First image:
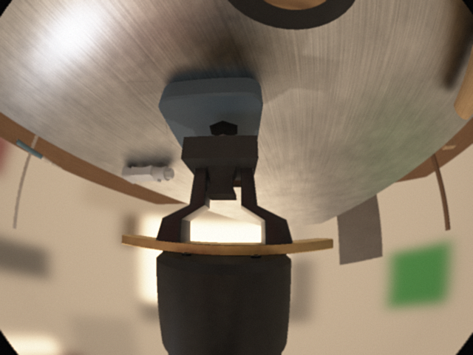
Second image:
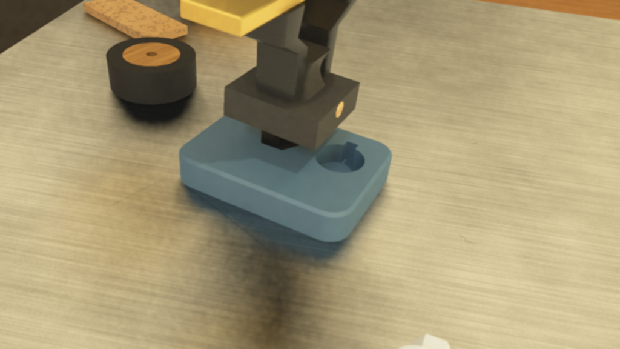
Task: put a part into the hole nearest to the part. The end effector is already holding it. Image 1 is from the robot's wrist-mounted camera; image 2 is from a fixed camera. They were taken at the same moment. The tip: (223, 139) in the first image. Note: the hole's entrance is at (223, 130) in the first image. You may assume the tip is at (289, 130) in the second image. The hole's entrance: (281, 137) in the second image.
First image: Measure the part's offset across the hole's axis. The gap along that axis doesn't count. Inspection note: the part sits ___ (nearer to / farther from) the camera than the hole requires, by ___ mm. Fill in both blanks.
Farther from, 4.0 mm
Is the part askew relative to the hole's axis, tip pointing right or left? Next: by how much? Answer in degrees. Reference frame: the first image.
0.1° left
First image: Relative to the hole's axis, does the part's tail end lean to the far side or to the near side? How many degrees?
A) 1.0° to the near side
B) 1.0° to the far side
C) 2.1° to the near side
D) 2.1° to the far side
D
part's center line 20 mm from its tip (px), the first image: (222, 166)
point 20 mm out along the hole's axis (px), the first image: (222, 156)
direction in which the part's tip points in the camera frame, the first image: [0.00, -0.95, 0.32]
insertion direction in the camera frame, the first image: [0.00, -0.94, 0.35]
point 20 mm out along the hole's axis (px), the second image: (284, 98)
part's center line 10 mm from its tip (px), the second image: (291, 111)
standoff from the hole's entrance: 5.0 mm
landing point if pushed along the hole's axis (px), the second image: (288, 140)
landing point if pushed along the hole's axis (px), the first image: (224, 133)
